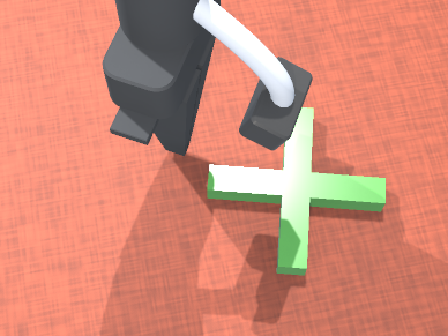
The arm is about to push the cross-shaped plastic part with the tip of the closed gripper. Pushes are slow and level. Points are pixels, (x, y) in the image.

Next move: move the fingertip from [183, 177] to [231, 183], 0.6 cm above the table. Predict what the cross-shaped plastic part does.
It slides along with almost no turn.
